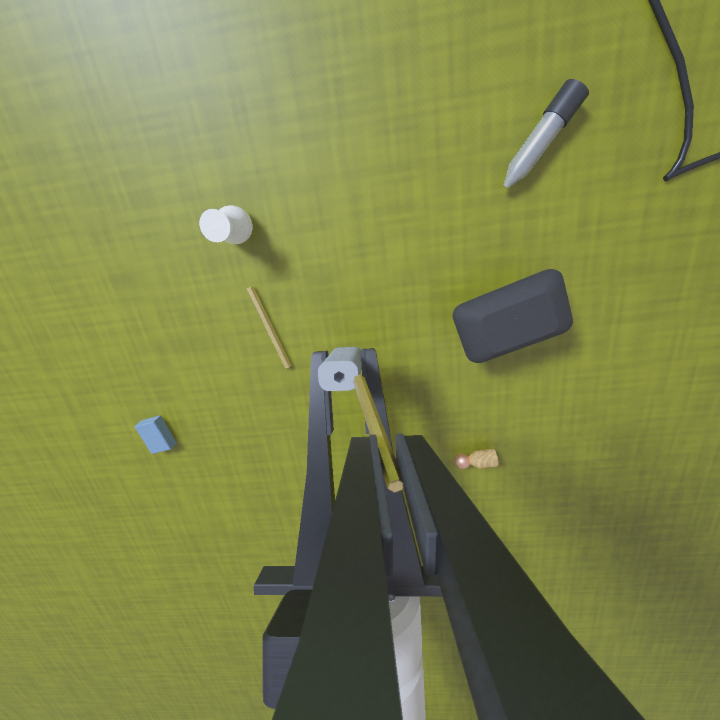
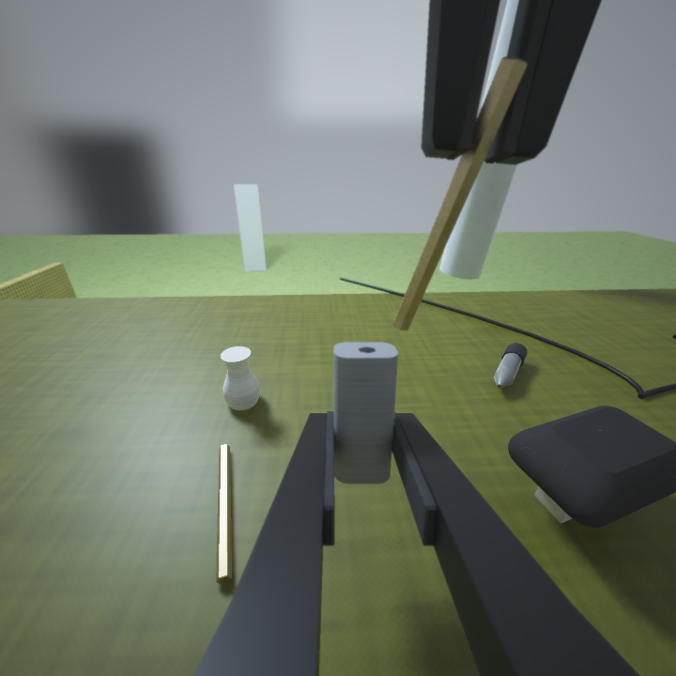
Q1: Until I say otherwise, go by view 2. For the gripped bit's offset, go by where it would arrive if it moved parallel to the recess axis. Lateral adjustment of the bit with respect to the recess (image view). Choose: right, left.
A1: Left
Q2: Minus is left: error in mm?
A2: 9 mm
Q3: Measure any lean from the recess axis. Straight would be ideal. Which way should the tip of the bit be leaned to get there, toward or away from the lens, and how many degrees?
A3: Toward the lens, 16°
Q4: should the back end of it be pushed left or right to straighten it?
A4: left
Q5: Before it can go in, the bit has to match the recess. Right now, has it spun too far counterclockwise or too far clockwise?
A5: clockwise
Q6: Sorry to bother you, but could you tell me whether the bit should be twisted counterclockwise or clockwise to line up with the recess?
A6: Counterclockwise
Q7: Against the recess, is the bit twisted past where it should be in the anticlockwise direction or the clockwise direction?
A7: clockwise
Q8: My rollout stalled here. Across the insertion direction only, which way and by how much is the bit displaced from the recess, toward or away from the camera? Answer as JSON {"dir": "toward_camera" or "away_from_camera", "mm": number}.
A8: {"dir": "away_from_camera", "mm": 2}
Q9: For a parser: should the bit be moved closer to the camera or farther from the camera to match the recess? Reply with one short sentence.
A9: It should be moved closer to the camera.
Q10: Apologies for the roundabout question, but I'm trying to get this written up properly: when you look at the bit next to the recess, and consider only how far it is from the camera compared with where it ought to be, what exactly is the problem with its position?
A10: It's too far from the camera
